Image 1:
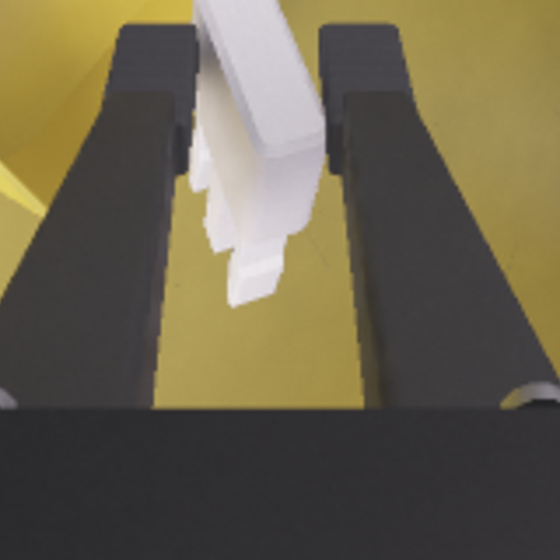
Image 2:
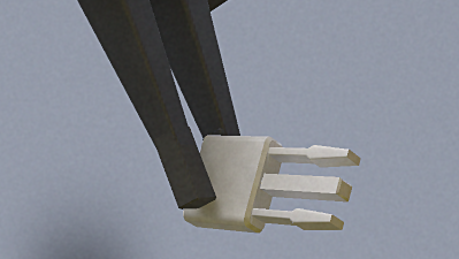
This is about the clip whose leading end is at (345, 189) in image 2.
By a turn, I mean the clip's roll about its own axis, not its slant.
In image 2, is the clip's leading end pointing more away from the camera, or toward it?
Toward

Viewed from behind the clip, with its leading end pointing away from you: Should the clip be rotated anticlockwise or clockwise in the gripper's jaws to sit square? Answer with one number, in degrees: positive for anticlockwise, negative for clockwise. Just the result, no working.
-20

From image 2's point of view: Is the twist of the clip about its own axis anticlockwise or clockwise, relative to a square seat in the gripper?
Clockwise
